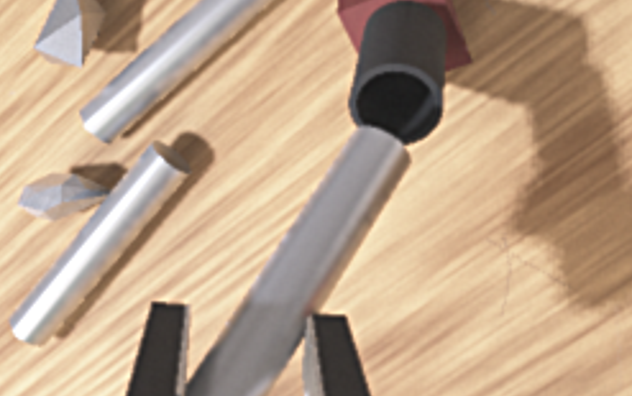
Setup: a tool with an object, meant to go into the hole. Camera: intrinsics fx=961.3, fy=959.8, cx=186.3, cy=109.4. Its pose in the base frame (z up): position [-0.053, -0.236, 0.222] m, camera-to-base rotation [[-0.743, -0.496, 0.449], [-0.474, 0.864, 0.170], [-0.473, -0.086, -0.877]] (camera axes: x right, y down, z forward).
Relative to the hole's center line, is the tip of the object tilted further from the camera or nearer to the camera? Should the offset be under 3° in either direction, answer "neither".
nearer

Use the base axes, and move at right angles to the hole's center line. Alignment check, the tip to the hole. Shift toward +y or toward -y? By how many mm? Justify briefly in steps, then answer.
Move to the right ≈ 1.6 mm, along [-0.88, -0.38, -0.29]
Move further from the camera ≈ -4.2 mm, along [-0.20, 0.84, -0.50]
y: 1.6 × -0.38 + -4.2 × 0.84 = -4.1 mm
Final answer: 4.1 mm -y

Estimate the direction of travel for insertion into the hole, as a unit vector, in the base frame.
[0.43, -0.38, -0.82]

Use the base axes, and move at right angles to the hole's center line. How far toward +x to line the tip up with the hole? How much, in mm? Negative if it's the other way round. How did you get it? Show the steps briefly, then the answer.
Move to the right ≈ 1.6 mm, along [-0.88, -0.38, -0.29]
Move further from the camera ≈ -4.2 mm, along [-0.20, 0.84, -0.50]
x: 1.6 × -0.88 + -4.2 × -0.2 = -0.6 mm
Final answer: -0.6

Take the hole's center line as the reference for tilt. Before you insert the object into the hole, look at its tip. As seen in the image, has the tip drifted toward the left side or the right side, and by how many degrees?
The right side, 21 degrees

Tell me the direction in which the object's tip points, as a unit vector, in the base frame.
[0.13, -0.81, -0.57]

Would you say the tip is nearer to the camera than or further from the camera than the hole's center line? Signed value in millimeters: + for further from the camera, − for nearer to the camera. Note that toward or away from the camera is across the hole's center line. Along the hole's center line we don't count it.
4.2

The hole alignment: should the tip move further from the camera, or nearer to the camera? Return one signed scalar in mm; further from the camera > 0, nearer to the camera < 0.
-4.2

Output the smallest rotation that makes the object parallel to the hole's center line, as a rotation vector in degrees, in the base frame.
[27, -8, 18]
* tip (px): (381, 148)
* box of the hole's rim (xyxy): [356, 70, 435, 139]
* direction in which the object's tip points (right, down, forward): [0.55, -0.72, 0.42]
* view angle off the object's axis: 61°
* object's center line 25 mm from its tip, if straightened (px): (370, 222)
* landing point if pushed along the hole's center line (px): (385, 123)
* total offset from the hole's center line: 4.5 mm
